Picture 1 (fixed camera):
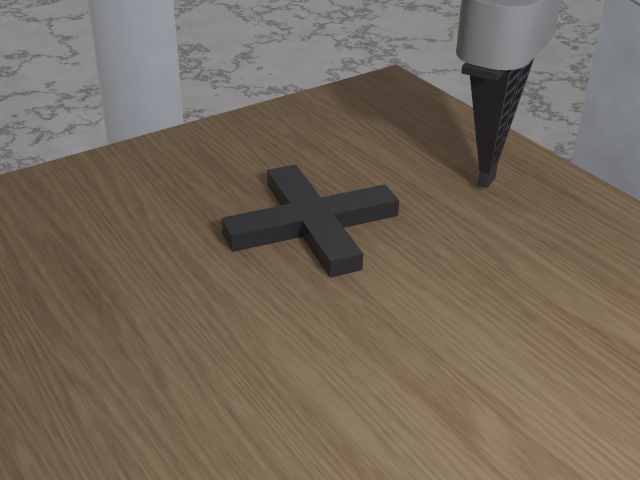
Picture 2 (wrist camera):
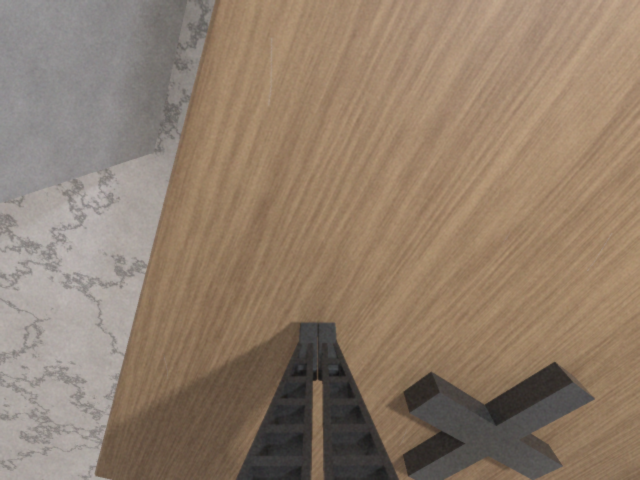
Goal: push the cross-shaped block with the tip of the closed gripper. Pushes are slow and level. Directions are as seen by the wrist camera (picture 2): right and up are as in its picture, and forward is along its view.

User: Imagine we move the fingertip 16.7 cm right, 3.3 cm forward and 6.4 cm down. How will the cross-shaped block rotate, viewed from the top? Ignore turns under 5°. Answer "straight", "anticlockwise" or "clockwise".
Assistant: clockwise

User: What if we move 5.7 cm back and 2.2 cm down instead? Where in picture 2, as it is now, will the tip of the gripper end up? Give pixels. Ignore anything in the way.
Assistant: (316, 468)

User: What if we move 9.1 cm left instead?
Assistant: (130, 327)
